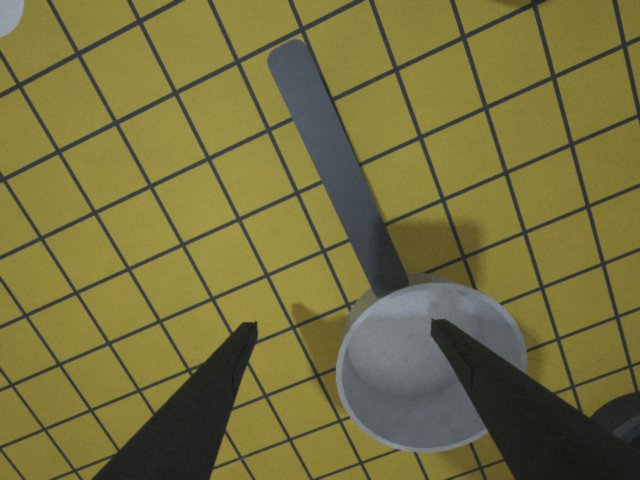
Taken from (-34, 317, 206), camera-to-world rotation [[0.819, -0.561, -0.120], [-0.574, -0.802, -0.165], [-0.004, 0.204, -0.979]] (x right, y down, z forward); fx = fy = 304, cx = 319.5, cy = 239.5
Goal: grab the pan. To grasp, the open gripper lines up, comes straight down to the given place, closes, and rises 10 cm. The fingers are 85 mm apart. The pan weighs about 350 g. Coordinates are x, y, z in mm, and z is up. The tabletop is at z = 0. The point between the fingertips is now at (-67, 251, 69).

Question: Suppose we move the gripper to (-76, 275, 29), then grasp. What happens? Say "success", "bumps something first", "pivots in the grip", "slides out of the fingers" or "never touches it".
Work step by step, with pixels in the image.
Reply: Open fingertips: (234, 276) and (374, 274)
Their height above the table: 29 mm
Way in: a finger hits the pan at (377, 284).
Answer: bumps something first

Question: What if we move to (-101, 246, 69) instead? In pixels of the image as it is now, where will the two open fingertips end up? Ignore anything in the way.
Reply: (210, 372) and (378, 370)

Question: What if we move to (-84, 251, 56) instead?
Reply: (237, 334) and (394, 332)

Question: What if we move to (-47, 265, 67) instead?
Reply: (273, 285) and (449, 282)

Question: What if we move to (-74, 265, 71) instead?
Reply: (227, 317) and (404, 314)

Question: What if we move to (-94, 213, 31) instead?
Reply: (272, 366) and (404, 364)

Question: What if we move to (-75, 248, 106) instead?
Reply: (224, 395) and (449, 392)

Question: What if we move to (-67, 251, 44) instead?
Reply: (266, 307) and (415, 305)
